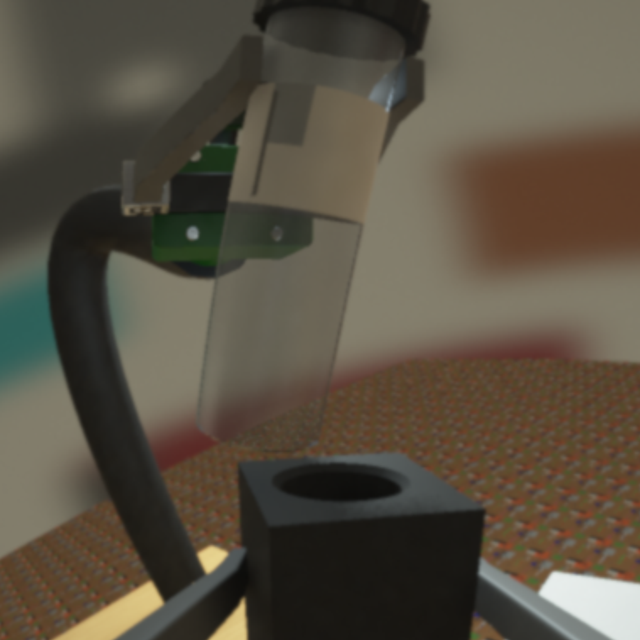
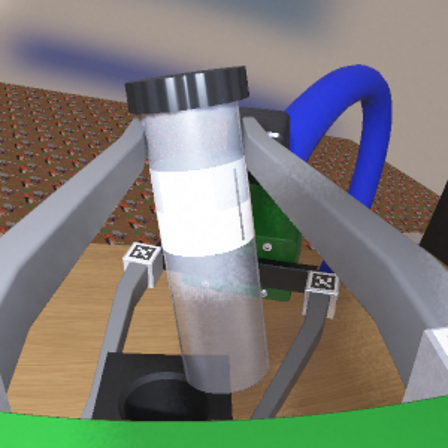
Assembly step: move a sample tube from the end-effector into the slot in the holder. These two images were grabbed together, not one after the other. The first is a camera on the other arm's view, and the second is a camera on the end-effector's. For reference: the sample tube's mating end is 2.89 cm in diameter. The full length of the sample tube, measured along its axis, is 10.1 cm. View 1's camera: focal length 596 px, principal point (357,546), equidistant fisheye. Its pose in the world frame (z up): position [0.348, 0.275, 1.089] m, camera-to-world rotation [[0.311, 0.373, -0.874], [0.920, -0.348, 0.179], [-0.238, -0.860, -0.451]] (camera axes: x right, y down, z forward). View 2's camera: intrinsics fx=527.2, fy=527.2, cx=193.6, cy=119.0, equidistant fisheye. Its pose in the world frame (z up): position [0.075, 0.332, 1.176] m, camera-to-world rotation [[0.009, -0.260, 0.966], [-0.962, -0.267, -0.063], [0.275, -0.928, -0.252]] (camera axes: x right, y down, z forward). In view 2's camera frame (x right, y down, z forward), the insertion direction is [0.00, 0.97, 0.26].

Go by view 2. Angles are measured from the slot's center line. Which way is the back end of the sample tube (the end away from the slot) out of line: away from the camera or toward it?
Away from the camera
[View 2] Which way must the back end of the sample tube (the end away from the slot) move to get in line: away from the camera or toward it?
Toward it
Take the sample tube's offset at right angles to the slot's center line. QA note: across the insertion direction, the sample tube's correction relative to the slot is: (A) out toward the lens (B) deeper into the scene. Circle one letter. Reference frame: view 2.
A
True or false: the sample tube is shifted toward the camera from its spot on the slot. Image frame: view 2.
False
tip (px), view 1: (257,431)
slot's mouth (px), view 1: (341,479)
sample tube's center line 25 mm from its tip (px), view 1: (275,324)
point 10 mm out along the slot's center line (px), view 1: (341,440)
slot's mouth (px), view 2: (166,403)
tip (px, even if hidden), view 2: (227,371)
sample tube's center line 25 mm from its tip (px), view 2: (218,309)
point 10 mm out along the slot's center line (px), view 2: (165,384)
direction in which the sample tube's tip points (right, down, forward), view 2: [0.14, 0.98, 0.11]
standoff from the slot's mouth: 14 mm
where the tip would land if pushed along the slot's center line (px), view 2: (226,398)
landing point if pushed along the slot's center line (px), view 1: (258,489)
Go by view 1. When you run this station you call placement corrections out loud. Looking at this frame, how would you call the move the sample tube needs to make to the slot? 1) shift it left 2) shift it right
2
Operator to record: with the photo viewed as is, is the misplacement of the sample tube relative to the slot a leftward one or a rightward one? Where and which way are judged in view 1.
Leftward
